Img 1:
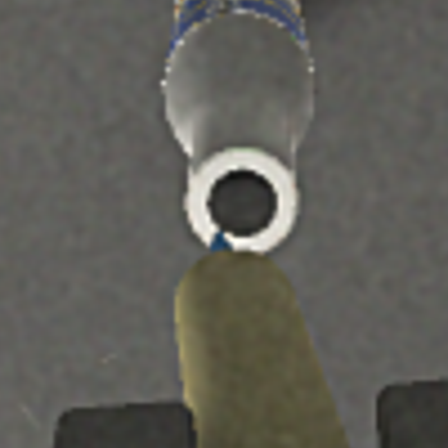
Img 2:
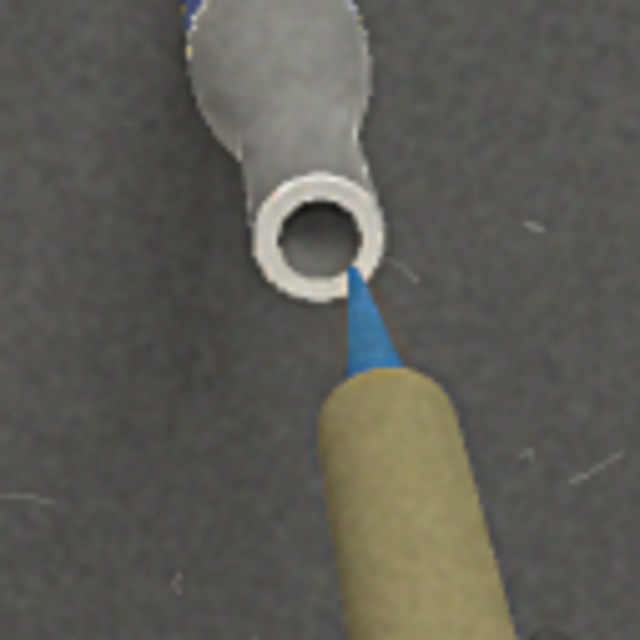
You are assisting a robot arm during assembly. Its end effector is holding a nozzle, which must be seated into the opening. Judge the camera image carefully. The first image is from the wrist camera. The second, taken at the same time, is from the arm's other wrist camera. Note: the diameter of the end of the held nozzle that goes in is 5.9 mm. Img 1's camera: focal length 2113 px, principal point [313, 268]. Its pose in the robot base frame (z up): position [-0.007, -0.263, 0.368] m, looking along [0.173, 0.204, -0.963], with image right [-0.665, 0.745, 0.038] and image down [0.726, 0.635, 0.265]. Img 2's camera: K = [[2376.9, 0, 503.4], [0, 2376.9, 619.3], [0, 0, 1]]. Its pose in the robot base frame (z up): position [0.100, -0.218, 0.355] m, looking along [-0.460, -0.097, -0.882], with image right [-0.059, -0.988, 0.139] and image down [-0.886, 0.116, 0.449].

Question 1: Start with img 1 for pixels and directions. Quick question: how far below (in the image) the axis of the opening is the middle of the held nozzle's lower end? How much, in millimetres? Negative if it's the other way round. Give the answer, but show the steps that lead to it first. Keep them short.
Tip at [218, 236], opening at [242, 203]
Gap along the axis ≈ 14.5 mm
Pushed straight in, it lands at [218, 202]
Its miss has a component of 0.8 px toward the top of the picture
Scale that way ≈ 9.06 px/mm
Offset = 0.8 / 9.06 = 0.1 mm
=> -0.1
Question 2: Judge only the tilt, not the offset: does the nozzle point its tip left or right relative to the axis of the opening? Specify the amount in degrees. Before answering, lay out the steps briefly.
Tip at [218, 236]
50 mm back along its center line: [249, 366]
If it were straight, that would be at [214, 397]
The difference has a component of 34.6 px right
At about 12.87 px/mm, that's 34.6 / 12.87 = 2.7 mm
Its tail end leans asin(2.7 / 50) = 3° that way, so its tip points left
=> 3° left
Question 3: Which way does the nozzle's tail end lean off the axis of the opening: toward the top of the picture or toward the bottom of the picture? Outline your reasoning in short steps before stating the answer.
Tip at [218, 236]
50 mm back along its center line: [249, 366]
If it were straight, that would be at [214, 397]
The difference has a component of 30.3 px toward the top of the picture
At about 12.21 px/mm, that's 30.3 / 12.21 = 2.5 mm
Its tail end leans asin(2.5 / 50) = 3° that way, so its tip points toward the bottom of the picture
=> Up
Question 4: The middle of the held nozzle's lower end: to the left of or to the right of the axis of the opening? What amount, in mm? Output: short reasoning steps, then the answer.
Tip at [218, 236], opening at [242, 203]
Gap along the axis ≈ 14.5 mm
Pushed straight in, it lands at [218, 202]
Its miss has a component of 23.6 px left
Scale that way ≈ 9.32 px/mm
Offset = 23.6 / 9.32 = 2.5 mm
=> 2.5 mm left
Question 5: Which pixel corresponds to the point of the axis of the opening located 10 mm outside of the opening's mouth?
[243, 226]
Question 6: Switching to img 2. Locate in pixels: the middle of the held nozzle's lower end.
[353, 272]
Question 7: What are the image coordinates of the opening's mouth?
[320, 240]
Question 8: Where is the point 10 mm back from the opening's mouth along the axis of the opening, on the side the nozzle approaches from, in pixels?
[328, 275]
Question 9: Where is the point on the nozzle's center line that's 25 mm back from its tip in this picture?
[380, 400]
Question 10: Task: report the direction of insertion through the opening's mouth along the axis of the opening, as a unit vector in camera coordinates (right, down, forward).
[-0.14, -0.45, 0.88]
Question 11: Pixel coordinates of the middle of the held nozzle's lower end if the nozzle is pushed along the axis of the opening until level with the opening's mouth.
[340, 220]
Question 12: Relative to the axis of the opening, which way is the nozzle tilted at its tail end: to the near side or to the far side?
Far side
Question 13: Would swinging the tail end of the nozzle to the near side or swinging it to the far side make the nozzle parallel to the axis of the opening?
Near side
